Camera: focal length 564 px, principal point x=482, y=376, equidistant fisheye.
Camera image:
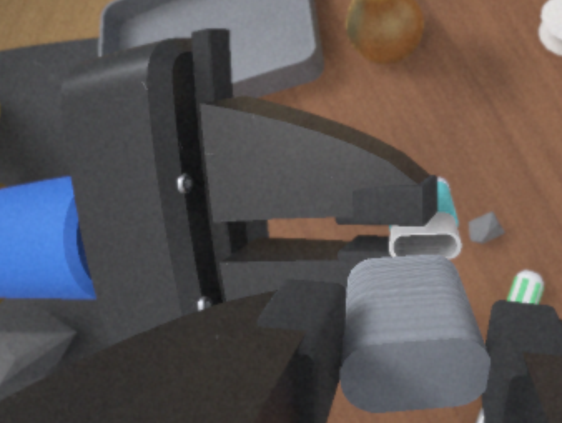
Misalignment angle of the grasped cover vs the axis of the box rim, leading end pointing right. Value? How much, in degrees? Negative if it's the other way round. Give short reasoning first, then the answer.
Leading end at x=403, y=283
30 mm back along its center line: x=414, y=362
If it were straight, that would be at x=401, y=358
The difference has a component of 13.0 px right
At about 6.77 px/mm, that's 13.0 / 6.77 = 1.9 mm
Its tail end leans asin(1.9 / 30) = 4° that way, so its leading end points left
Answer: -4

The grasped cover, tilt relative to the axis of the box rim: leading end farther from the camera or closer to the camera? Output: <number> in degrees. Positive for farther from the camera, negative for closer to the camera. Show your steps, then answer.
Leading end at x=403, y=283
30 mm back along its center line: x=414, y=362
If it were straight, that would be at x=401, y=358
The difference has a component of 4.8 px farther from the camera
At about 5.94 px/mm, that's 4.8 / 5.94 = 0.8 mm
Its tail end leans asin(0.8 / 30) = 2° that way, so its leading end points closer to the camera
Answer: -2

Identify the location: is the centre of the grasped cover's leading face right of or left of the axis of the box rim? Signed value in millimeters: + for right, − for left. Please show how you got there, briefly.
Leading end at x=403, y=283, box rim at x=425, y=246
Gap along the axis ≈ 22.7 mm
Pushed straight on, it lands at x=404, y=248
Its miss has a component of 20.3 px left
Scale that way ≈ 4.32 px/mm
Offset = 20.3 / 4.32 = 4.7 mm
Answer: -4.7

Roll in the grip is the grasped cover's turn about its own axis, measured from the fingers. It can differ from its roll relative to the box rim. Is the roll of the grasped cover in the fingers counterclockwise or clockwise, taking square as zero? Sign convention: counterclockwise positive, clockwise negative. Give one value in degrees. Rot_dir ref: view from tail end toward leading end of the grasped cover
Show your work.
Across its leading end, its midline runs from x=347, y=287 to x=458, y=280
Square in the fingers, that would run from x=347, y=280 to x=458, y=286
So it's rolled about 8° counterclockwise
Answer: 8
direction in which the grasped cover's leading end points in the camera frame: [-0.18, -0.53, 0.83]
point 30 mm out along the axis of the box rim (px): x=428, y=296
